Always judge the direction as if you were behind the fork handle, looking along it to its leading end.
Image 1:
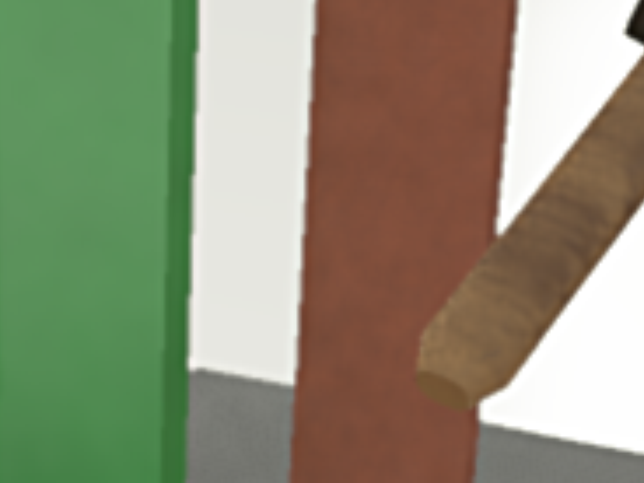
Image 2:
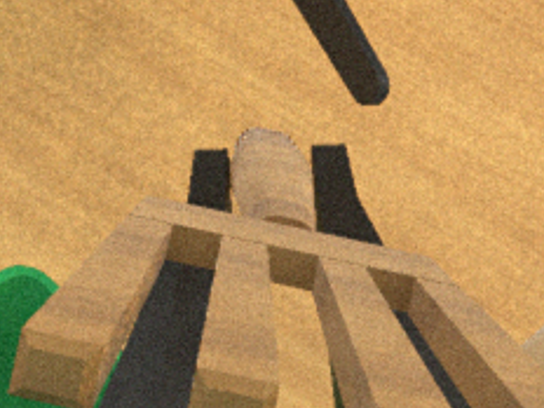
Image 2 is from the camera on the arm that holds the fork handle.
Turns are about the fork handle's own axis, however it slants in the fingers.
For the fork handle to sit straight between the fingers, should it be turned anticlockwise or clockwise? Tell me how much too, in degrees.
14 degrees anticlockwise
